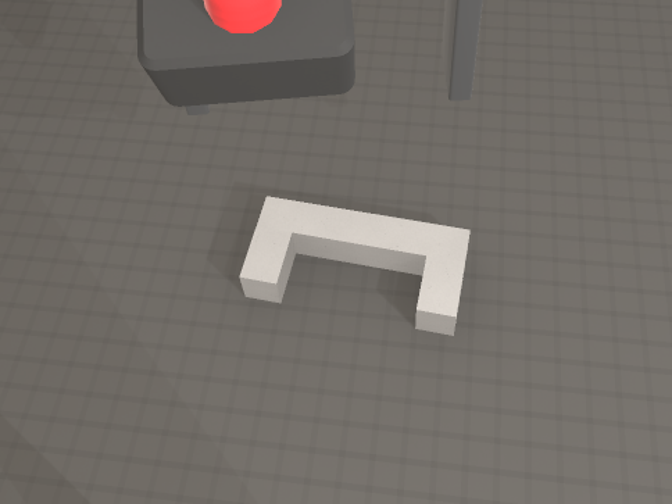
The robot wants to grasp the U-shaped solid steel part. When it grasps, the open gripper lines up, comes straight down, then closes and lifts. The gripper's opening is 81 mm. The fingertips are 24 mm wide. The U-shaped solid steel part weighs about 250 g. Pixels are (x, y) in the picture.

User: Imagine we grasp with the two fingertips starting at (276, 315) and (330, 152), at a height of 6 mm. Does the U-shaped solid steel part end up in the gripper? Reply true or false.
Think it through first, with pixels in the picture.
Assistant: Way in: clear.
The fingers overlap it by 11 mm from their tips.
Width at the pads: 39 mm
Once gripped, the pads press on it head-on.
Weight: about 250 g
Center of mass: (359, 253), 28 mm horizontally from the middle of where it's gripped
The pads can hold that.
Answer: true
